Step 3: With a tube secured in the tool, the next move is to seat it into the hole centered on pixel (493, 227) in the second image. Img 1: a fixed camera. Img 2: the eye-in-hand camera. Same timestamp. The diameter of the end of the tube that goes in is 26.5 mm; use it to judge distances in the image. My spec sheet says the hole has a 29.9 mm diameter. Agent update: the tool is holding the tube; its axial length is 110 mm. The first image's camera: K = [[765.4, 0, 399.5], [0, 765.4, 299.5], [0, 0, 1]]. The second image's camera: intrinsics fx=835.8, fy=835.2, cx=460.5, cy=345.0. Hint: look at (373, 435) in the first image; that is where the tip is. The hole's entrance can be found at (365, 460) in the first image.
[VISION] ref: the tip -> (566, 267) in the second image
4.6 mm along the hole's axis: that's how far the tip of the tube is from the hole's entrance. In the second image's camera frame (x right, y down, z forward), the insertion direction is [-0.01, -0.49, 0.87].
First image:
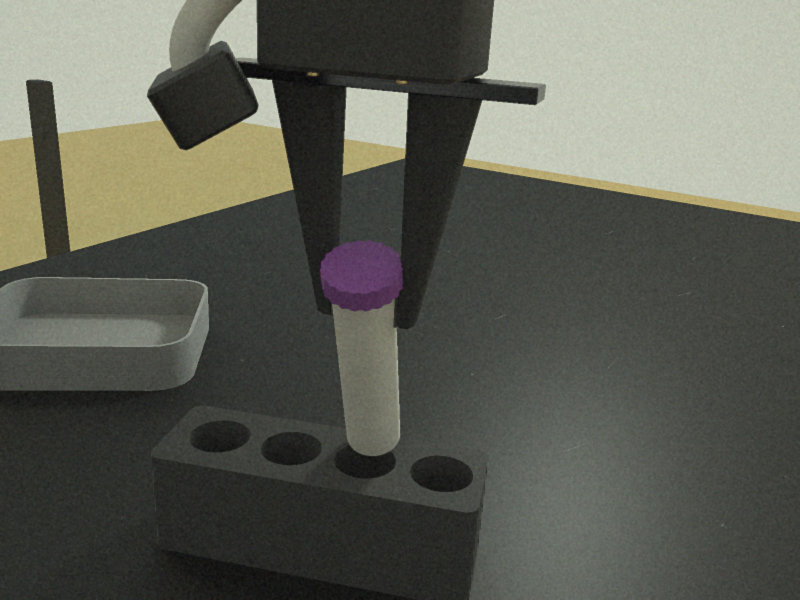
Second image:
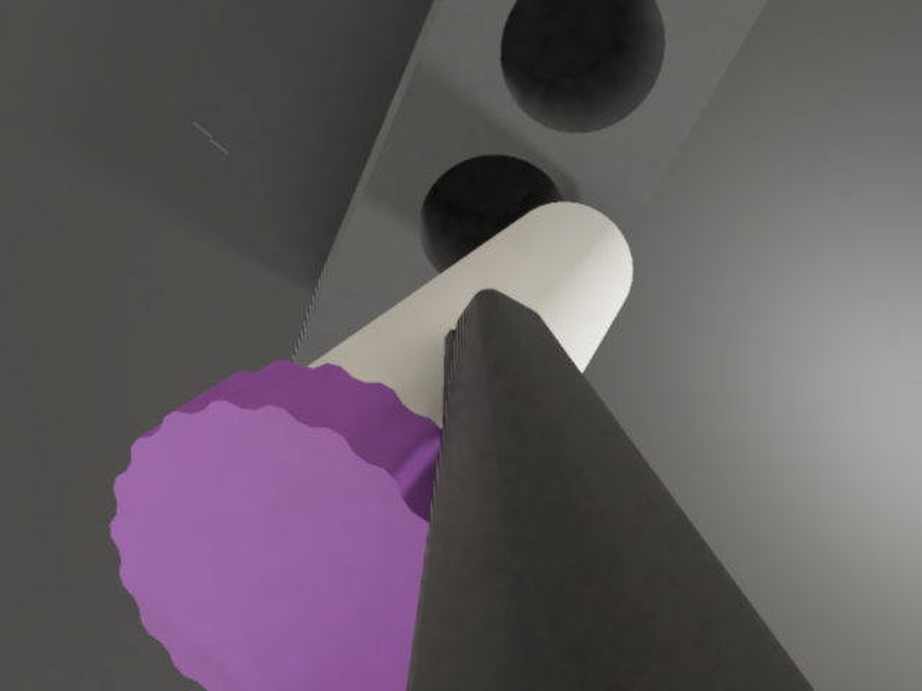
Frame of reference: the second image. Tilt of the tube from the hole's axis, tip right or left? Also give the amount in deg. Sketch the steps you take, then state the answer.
Tip at (566, 267)
50 mm back along its center line: (491, 348)
If it were straight, that would be at (605, 404)
The difference has a component of 101.1 px left
At about 6.79 px/mm, that's 101.1 / 6.79 = 14.9 mm
Its rear end leans asin(14.9 / 50) = 17° that way, so its tip points right
=> right, 17°
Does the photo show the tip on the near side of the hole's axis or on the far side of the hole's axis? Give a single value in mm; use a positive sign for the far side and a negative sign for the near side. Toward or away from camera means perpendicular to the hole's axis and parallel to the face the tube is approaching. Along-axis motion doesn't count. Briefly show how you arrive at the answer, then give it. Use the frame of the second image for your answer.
The second image: tip at (566, 267), hole at (493, 227)
The first image: tip at (373, 435), hole at (365, 460)
Let g be the gap along the axis, d the offset away from the second image's camera, and s the offset to the right in the second image
s ≈ 12.8 mm
In the second image it looks 9.5 mm out along the axis: 0.36 g + 0.93 d - 0.1 s = 9.5
In the first image it looks 12.4 mm out along the axis: 0.84 g + 0.23 d + 0.5 s = 12.4
Solving: g = 4.4 mm, d = 9.9 mm
=> 9.9
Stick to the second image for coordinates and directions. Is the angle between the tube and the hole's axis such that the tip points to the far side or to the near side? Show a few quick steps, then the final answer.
Tip at (566, 267)
50 mm back along its center line: (491, 348)
If it were straight, that would be at (605, 404)
The difference has a component of 63.6 px to the near side
At about 5.74 px/mm, that's 63.6 / 5.74 = 11.1 mm
Its rear end leans asin(11.1 / 50) = 13° that way, so its tip points to the far side
=> far side
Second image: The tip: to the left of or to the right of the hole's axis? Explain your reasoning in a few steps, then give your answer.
Tip at (566, 267), hole at (493, 227)
Gap along the axis ≈ 4.6 mm
Pushed straight in, it lands at (563, 258)
Its miss has a component of 63.1 px right
Scale that way ≈ 4.95 px/mm
Offset = 63.1 / 4.95 = 12.7 mm
=> right
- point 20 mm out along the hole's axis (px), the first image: (366, 424)
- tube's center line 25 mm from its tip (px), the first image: (371, 402)
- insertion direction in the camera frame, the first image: [-0.06, 0.93, 0.37]
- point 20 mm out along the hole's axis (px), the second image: (497, 267)
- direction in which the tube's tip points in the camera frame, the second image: [0.33, -0.32, 0.89]
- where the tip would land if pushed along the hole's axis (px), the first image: (373, 443)
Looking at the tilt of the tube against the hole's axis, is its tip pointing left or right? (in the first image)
right
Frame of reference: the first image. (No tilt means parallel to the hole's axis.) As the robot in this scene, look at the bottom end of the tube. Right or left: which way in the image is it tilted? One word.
right
